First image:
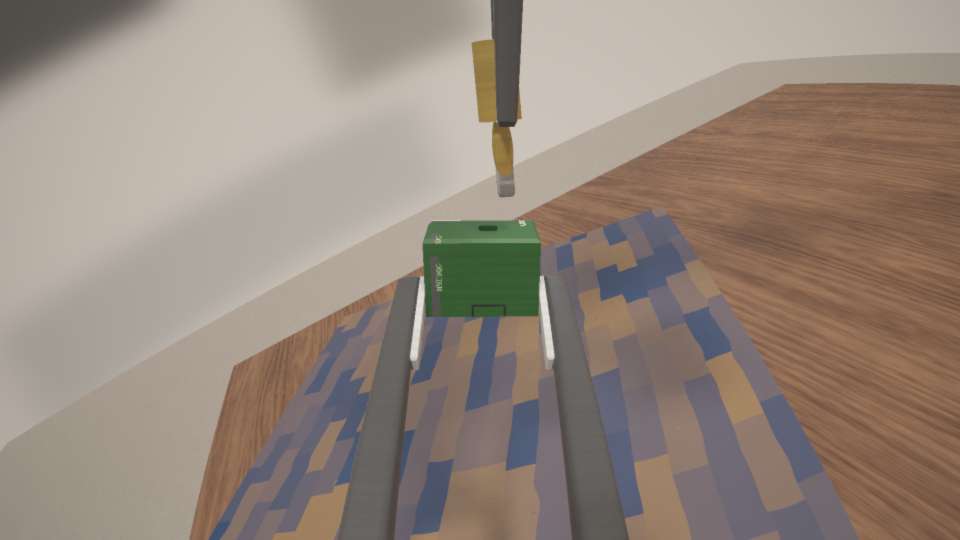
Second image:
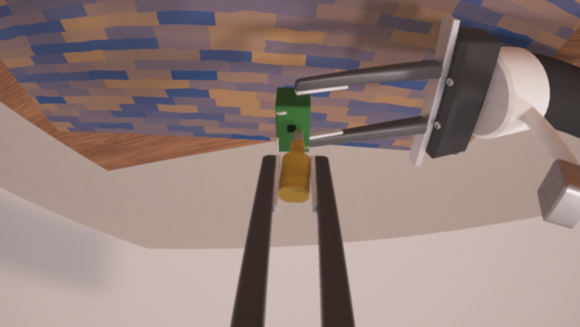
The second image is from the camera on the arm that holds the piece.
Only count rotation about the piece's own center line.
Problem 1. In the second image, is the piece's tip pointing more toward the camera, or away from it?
away
